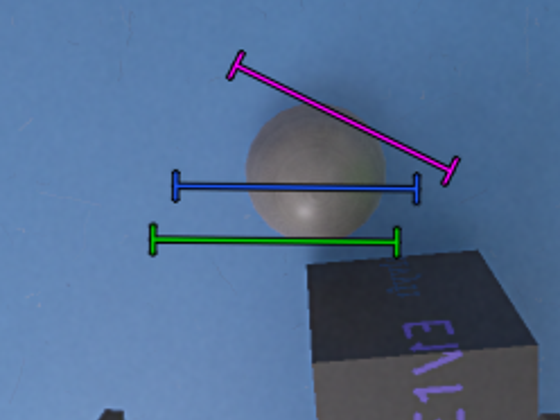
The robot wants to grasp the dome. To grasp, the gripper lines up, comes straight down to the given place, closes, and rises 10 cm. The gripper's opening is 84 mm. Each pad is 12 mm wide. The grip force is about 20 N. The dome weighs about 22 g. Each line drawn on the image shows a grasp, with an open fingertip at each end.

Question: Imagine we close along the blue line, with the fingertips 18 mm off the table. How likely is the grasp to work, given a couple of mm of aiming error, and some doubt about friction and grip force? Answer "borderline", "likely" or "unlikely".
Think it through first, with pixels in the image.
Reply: Open fingertips: [175, 186] and [416, 189]
Way in: clear.
The fingers overlap it by 8 mm from their tips.
They meet a corner or a slope.
That's too steep for friction to hold.
Answer: unlikely
